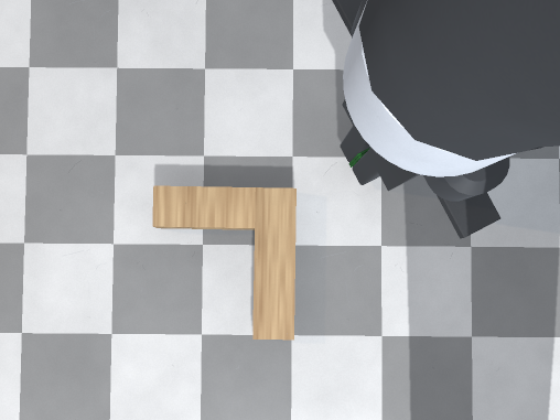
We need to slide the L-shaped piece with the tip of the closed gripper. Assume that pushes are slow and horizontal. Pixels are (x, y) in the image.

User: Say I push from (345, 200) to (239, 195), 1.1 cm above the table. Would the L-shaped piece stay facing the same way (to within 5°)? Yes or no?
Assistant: No
